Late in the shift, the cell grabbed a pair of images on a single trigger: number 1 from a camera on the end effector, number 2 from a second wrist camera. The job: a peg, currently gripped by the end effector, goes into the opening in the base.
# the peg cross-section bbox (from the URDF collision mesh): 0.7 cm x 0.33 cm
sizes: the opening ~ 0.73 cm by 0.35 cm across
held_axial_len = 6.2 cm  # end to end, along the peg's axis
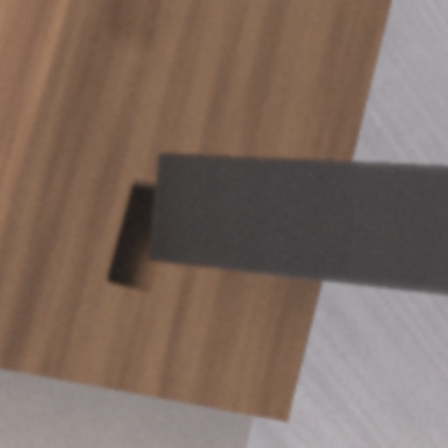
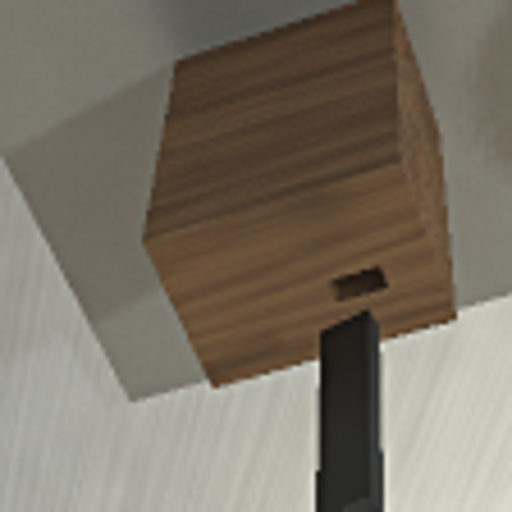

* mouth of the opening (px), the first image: (143, 235)
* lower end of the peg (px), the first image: (175, 208)
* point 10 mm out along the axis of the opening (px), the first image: (223, 243)
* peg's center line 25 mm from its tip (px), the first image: (411, 227)
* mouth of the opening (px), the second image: (357, 284)
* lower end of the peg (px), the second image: (350, 328)
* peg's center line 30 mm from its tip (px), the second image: (349, 476)
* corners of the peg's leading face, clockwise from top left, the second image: (319, 330), (368, 307), (380, 327), (332, 349)
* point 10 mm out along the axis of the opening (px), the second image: (357, 327)
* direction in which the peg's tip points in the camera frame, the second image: [0.00, -0.65, 0.76]
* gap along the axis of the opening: 7 mm
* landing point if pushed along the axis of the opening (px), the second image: (350, 300)
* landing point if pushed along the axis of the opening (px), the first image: (123, 204)

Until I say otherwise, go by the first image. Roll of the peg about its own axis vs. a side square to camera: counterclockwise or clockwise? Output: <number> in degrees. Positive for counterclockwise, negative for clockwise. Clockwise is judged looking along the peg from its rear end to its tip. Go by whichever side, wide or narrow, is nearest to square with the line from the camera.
0

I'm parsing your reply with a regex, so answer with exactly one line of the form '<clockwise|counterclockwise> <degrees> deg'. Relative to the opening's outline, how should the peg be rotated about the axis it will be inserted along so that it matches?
clockwise 10 deg

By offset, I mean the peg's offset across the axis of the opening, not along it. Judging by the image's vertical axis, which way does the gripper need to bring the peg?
Down

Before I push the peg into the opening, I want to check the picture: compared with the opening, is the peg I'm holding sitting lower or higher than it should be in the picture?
higher

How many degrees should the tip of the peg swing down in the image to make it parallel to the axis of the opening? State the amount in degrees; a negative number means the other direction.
0

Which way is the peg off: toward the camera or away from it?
Toward the camera, 2 mm.

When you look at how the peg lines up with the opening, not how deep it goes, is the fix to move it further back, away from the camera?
Yes
